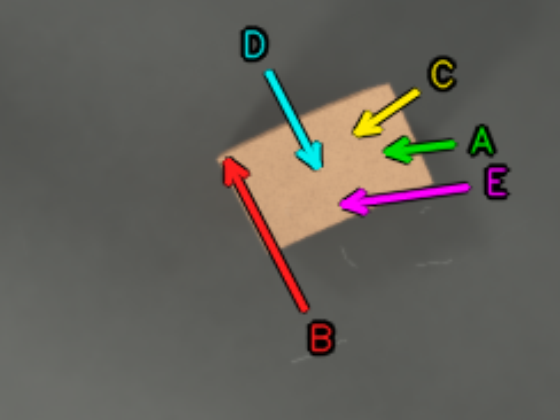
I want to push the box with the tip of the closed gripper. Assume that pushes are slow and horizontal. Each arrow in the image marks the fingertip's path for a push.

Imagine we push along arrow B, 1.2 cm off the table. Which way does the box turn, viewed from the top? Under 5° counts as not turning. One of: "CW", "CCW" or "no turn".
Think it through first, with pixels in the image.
The push goes from (304, 308) to (228, 162).
In the image, it goes mostly up.
The center of mass is at (319, 163). Projected to the push's height, it's at (315, 161).
The push's line passes left of the center of mass.
Pushing up, left of the center of mass, turns it clockwise.
Answer: CW
